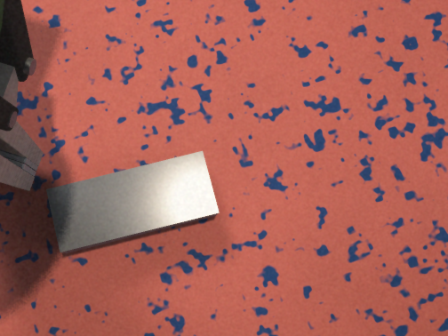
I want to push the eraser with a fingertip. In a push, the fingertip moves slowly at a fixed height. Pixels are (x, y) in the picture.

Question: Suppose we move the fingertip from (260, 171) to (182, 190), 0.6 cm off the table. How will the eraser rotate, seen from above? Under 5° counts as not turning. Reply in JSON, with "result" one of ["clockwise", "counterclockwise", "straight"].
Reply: {"result": "straight"}
